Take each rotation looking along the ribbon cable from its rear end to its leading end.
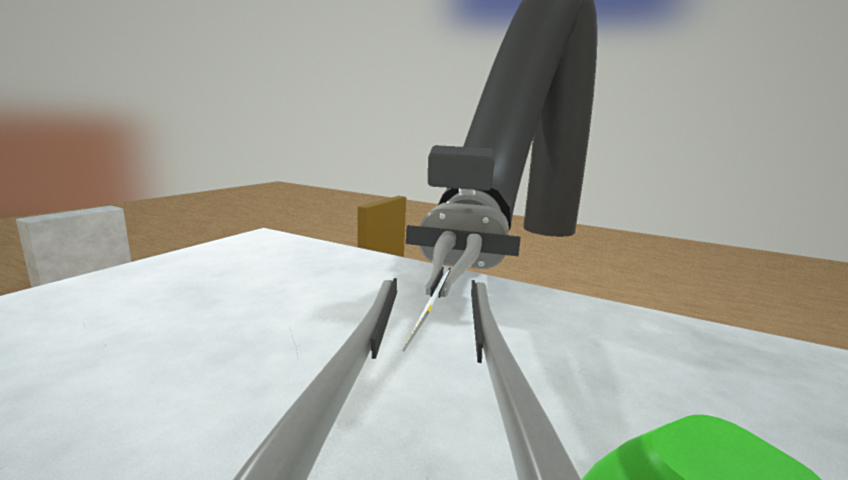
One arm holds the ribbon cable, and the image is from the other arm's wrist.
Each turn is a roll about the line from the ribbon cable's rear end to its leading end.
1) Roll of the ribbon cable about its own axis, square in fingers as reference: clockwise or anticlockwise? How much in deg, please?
Anticlockwise, 27 deg

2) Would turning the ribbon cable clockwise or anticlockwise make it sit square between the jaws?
Clockwise

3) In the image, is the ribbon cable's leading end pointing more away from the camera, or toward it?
Toward
